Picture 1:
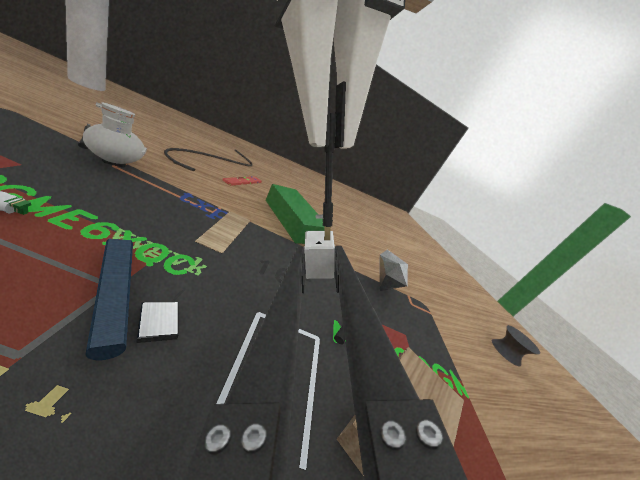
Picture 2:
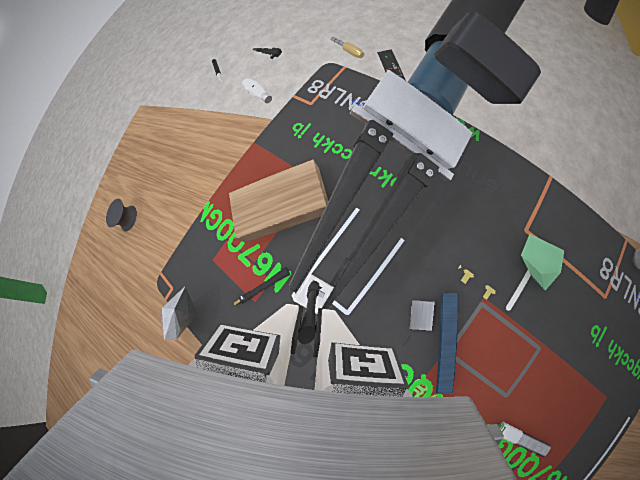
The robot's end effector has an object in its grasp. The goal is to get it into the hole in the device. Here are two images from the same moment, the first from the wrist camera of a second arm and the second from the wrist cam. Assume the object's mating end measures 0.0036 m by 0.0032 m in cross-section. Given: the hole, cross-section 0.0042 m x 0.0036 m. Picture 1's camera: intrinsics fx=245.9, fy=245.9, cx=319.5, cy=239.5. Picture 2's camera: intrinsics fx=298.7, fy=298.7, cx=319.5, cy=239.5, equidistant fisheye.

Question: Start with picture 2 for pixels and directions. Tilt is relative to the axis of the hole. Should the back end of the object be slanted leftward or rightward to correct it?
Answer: It should be slanted rightward.

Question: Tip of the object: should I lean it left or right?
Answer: Left.

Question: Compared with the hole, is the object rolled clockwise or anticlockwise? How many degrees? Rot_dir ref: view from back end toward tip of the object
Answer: Hard to tell from this view: probably between 7.0° clockwise and 34.0° anticlockwise. A closer look or another angle would help.

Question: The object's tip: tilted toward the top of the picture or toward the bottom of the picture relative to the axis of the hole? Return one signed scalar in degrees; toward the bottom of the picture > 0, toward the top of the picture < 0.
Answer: -13.4

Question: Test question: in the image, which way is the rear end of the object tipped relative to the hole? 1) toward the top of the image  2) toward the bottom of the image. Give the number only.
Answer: 2

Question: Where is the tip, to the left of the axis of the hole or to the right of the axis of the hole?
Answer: Left

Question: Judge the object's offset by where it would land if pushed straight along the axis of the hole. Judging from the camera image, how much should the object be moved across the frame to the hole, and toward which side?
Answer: 3 mm toward the right

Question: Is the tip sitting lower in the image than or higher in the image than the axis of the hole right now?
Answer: Higher

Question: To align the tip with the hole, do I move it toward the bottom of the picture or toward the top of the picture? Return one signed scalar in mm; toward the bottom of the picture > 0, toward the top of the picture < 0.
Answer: 4
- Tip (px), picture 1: (327, 239)
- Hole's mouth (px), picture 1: (318, 242)
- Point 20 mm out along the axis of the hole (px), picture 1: (318, 212)
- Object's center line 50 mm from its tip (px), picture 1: (329, 149)
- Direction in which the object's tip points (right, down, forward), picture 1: [-0.02, 0.96, 0.27]
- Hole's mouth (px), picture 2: (319, 287)
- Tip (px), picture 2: (314, 282)
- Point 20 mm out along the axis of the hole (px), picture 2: (324, 292)
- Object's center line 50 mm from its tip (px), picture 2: (309, 317)
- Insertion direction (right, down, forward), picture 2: [-0.16, 0.04, 0.99]
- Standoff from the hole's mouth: 3 mm
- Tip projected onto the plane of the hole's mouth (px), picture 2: (313, 281)
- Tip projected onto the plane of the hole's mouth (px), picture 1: (327, 244)

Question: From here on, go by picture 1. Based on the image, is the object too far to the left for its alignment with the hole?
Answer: No
